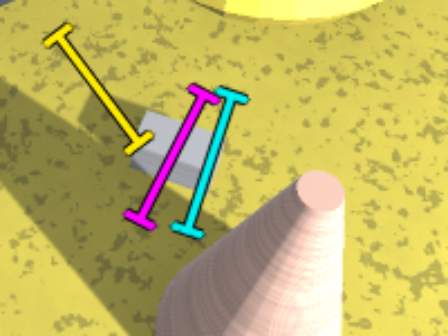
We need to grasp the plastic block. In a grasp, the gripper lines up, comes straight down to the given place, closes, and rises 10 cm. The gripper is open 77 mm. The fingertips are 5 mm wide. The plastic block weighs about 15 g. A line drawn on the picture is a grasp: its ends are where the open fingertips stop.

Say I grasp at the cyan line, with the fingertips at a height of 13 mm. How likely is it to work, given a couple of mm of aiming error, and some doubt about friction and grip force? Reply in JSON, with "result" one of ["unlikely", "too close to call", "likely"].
{"result": "likely"}
